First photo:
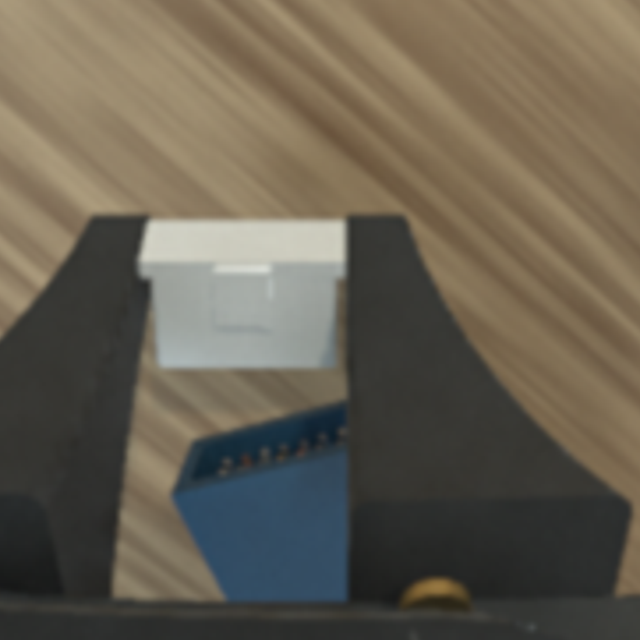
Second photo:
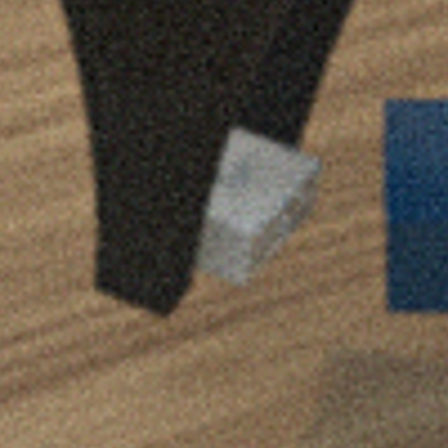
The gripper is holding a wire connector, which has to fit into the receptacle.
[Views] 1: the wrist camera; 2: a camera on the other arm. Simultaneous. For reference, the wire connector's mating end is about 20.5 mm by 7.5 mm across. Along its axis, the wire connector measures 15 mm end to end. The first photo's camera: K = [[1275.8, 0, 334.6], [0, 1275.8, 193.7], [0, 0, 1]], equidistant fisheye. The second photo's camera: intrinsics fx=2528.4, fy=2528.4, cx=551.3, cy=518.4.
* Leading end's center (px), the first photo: [249, 348]
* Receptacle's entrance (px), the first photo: [276, 442]
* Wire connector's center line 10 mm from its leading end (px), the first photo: [245, 278]
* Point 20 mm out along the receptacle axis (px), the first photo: [208, 296]
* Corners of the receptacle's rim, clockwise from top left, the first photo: [203, 444], [364, 401], [357, 439], [188, 482]
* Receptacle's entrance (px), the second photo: [384, 204]
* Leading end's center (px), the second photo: [285, 223]
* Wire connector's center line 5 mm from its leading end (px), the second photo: [245, 208]
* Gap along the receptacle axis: 11 mm
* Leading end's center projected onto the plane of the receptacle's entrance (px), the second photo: [384, 222]
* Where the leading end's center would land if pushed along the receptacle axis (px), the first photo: [286, 428]
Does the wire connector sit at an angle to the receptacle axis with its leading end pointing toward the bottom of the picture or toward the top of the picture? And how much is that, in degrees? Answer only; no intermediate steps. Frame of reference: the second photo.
Down, 21°
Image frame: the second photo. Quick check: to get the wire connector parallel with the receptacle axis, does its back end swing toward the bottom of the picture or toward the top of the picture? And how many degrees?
Down, 21°
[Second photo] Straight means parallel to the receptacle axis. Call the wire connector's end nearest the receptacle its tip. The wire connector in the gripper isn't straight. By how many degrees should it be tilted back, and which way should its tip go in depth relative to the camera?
14°, tip away from the camera
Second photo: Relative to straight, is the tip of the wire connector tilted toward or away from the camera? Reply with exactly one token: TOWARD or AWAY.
TOWARD
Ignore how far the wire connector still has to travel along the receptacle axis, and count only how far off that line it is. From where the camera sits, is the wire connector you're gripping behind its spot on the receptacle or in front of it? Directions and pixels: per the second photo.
Behind
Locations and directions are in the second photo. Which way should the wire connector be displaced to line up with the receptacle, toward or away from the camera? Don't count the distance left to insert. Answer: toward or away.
toward
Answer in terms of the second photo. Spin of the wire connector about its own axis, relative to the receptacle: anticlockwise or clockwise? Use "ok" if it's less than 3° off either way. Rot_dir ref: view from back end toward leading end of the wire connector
Anticlockwise
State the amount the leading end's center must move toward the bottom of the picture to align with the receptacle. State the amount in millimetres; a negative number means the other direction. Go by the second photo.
-2
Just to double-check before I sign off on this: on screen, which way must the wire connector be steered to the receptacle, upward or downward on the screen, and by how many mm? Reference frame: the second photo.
Upward, 2 mm
